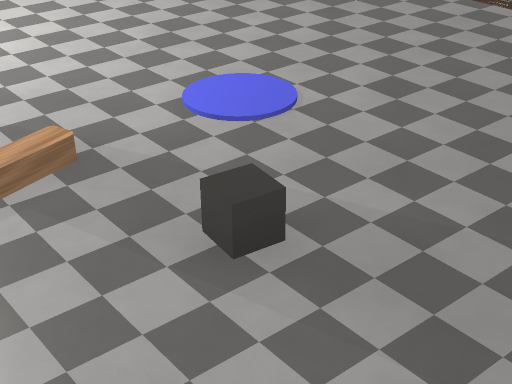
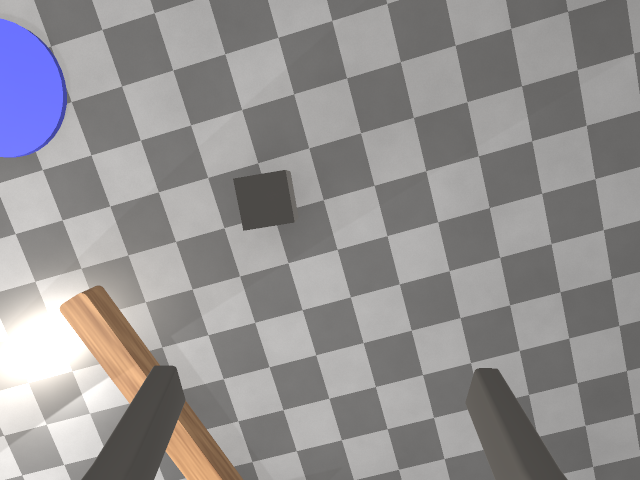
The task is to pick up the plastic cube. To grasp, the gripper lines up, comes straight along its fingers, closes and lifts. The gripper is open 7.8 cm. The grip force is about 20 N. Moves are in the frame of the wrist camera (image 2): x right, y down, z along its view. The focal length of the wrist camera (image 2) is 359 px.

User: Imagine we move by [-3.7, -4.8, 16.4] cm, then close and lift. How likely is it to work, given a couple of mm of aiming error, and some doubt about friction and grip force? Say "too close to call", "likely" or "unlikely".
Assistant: unlikely

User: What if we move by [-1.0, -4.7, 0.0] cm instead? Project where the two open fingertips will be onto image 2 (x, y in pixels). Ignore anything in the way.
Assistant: [144, 212] and [431, 212]

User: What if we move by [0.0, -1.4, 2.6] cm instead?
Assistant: [210, 313] and [437, 315]

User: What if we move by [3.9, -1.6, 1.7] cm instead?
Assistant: [324, 314] and [571, 316]

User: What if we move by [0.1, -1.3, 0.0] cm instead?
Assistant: [186, 336] and [475, 338]

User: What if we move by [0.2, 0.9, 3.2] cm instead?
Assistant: [222, 374] and [438, 376]
